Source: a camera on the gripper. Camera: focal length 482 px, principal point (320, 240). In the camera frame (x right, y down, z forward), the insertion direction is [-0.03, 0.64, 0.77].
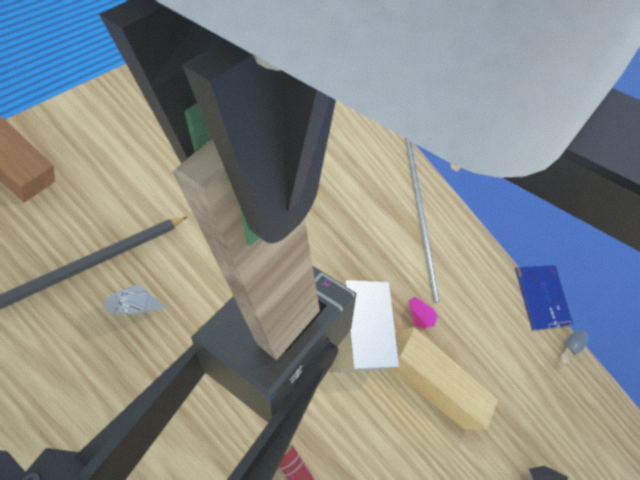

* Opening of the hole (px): (297, 320)
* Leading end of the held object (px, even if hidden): (288, 327)
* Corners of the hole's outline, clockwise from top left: (306, 291), (327, 305), (286, 352), (265, 336)
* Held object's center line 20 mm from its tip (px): (280, 299)
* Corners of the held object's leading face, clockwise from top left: (300, 299), (316, 311), (276, 357), (260, 344)
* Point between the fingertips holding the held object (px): (258, 208)
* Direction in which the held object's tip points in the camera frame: [0.06, 0.53, 0.84]
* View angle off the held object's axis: 23.1°
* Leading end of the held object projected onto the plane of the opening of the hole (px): (289, 330)
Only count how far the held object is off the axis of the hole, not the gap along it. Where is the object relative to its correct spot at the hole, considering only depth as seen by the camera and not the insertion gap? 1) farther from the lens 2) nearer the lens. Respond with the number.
2
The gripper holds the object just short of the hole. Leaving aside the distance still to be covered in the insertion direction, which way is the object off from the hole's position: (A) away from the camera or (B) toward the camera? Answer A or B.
B
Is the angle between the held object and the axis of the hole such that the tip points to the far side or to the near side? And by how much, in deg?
Far side, 7.2°
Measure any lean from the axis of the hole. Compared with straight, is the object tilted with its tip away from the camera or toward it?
It's tilted with its tip away from the camera.
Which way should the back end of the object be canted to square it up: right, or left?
It should be canted right.
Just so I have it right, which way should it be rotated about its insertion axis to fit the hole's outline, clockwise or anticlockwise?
Anticlockwise
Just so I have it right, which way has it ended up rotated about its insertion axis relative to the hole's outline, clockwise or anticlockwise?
Clockwise
